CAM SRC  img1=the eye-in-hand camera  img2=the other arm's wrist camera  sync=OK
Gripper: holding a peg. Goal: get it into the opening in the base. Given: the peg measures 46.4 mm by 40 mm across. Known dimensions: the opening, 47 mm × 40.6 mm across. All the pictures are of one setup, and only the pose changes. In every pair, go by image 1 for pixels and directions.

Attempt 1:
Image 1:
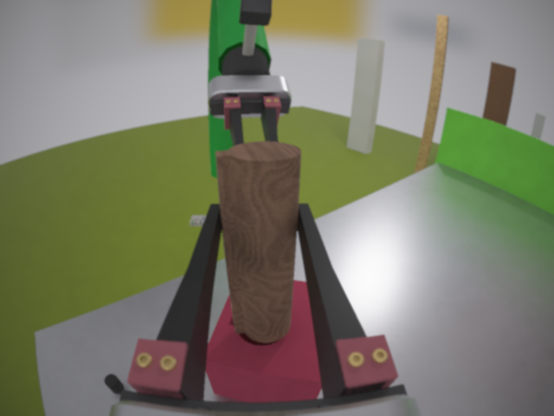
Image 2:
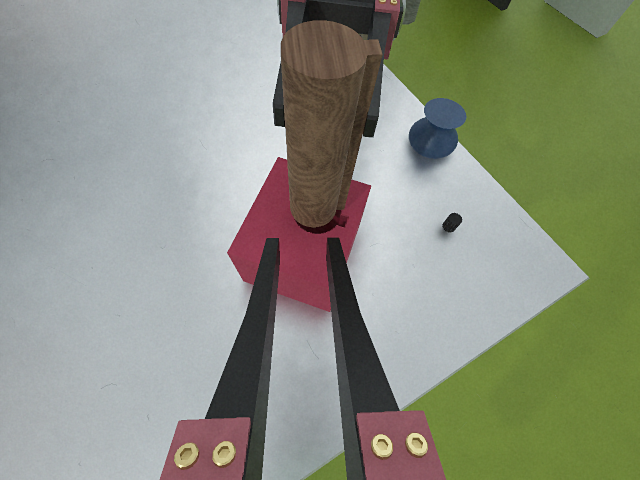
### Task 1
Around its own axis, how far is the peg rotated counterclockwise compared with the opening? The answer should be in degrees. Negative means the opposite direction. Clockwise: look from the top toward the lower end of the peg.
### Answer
26
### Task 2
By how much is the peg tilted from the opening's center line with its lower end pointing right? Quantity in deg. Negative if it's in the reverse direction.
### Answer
1
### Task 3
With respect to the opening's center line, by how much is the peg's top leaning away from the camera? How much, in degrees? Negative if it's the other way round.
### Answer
2
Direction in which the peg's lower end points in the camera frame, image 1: [-0.01, 0.89, 0.46]

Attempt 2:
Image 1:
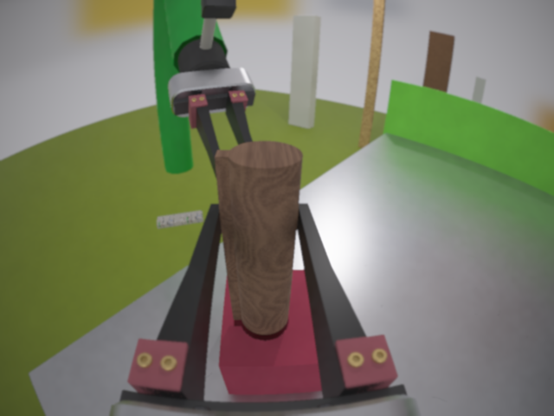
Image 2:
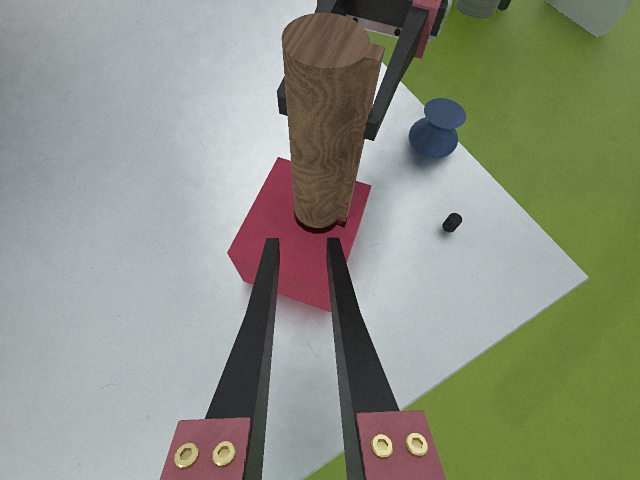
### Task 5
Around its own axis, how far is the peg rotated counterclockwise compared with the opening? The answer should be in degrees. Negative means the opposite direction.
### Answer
0
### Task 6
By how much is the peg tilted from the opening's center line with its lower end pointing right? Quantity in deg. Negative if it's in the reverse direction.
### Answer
0
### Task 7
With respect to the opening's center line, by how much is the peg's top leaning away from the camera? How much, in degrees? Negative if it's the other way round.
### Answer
0
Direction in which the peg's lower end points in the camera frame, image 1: [-0.03, 0.84, 0.54]

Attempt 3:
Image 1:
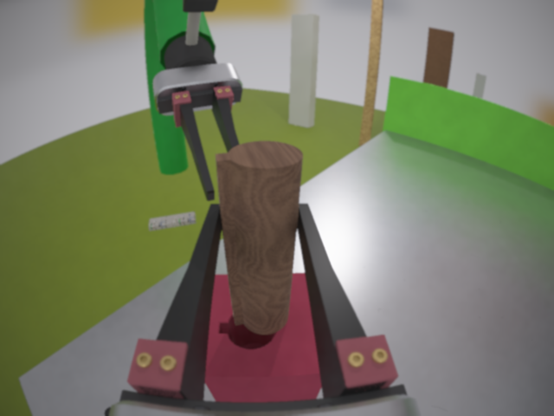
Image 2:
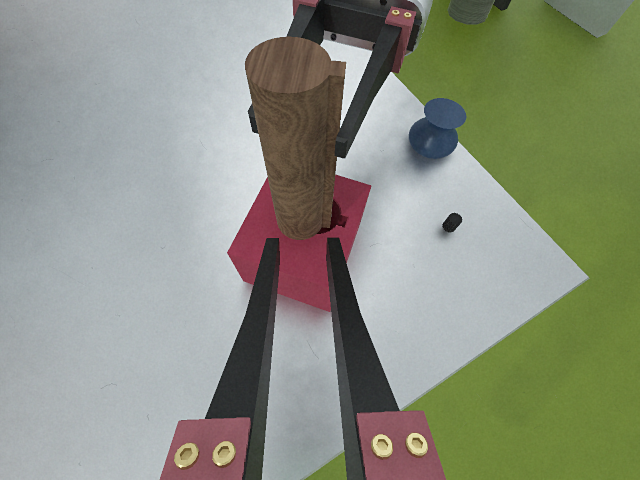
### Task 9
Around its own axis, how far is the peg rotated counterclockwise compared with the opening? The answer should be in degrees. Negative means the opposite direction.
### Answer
13
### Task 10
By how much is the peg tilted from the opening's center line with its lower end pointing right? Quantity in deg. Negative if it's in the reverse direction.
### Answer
-1
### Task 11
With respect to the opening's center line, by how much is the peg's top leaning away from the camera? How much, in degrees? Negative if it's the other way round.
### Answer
0
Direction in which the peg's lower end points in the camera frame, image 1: [-0.03, 0.84, 0.54]
